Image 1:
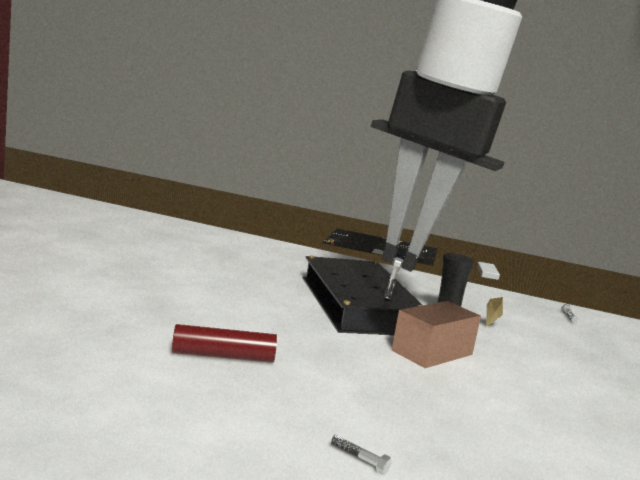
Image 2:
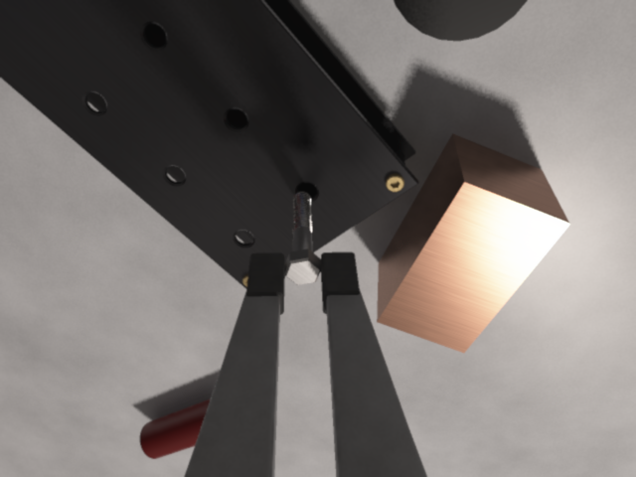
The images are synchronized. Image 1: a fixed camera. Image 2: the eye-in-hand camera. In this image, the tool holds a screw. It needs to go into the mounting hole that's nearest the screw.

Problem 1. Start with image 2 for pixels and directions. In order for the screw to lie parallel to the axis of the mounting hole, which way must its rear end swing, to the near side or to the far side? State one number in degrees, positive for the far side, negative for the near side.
-1.3
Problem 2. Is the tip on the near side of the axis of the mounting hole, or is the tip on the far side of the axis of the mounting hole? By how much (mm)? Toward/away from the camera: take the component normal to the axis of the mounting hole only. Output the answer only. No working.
1.3 mm to the far side
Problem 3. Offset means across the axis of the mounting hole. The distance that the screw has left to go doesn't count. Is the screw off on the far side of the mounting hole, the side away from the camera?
Yes
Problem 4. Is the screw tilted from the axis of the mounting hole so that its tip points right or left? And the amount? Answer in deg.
8.7 deg left
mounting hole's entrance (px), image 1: (388, 300)
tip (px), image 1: (387, 297)
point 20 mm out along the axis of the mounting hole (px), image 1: (392, 278)
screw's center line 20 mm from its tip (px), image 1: (393, 277)
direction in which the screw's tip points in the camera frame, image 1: [-0.25, 0.91, 0.33]
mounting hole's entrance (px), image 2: (307, 192)
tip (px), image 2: (302, 198)
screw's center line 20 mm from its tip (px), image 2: (302, 235)
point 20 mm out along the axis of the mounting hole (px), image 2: (298, 224)
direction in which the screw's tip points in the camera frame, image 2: [-0.03, -0.62, 0.78]
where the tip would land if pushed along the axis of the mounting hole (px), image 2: (303, 194)
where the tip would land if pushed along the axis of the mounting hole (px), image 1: (386, 300)
